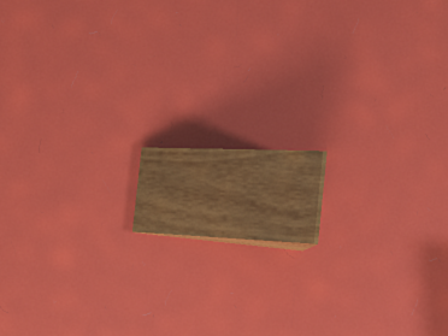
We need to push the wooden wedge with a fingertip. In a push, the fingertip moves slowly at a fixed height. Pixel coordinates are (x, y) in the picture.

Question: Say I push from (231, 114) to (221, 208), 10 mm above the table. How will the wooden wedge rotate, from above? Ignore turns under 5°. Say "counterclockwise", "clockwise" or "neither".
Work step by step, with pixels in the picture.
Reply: In the picture, it goes mostly down.
The center of mass is at (249, 198).
The push's line passes left of the center of mass.
Pushing down, left of the center of mass, turns it counterclockwise.
Answer: counterclockwise
